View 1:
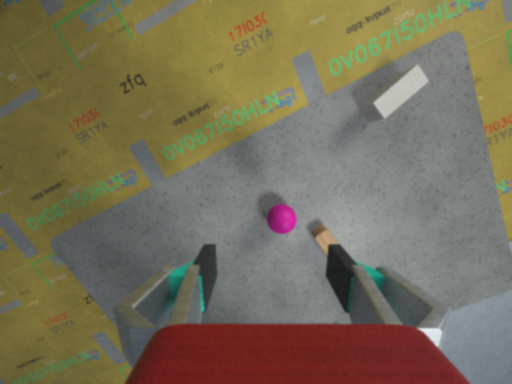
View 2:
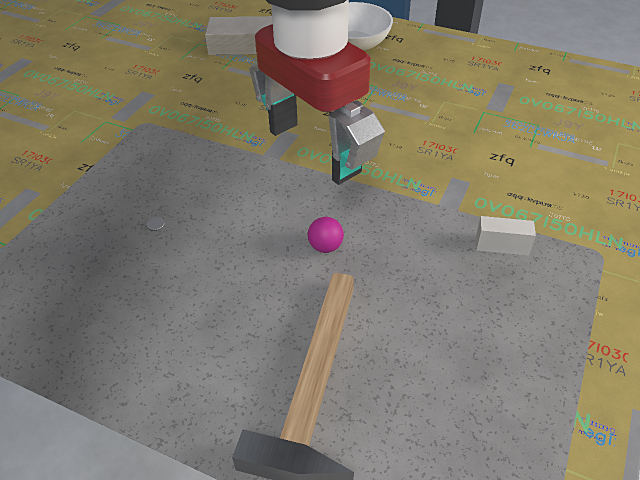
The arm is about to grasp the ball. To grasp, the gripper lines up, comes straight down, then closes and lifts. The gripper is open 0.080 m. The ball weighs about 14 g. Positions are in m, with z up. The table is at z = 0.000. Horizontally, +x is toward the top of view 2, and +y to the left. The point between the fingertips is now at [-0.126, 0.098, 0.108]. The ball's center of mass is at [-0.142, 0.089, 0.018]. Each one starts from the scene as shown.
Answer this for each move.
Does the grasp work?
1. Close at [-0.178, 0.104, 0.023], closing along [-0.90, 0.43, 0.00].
No
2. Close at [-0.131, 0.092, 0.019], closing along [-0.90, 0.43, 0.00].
Yes
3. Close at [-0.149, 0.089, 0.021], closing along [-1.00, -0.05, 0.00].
Yes
